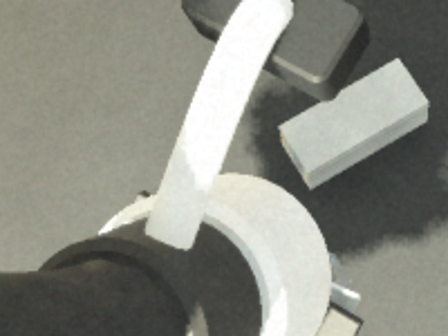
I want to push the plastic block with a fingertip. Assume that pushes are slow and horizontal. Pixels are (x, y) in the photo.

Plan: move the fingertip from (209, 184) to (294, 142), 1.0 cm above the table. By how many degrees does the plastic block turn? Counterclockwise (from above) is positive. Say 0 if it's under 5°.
0
